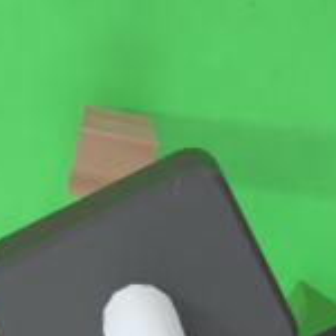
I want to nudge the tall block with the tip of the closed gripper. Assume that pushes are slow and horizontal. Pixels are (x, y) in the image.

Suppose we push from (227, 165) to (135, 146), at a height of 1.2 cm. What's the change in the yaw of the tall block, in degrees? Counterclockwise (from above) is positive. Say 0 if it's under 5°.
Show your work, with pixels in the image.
In the image, it goes mostly left.
The center of mass is at (111, 152). Projected to the push's height, it's at (111, 142).
The push's line passes through the center of mass.
Pushing left, through the center of mass, slides it with almost no turn.
Answer: 0
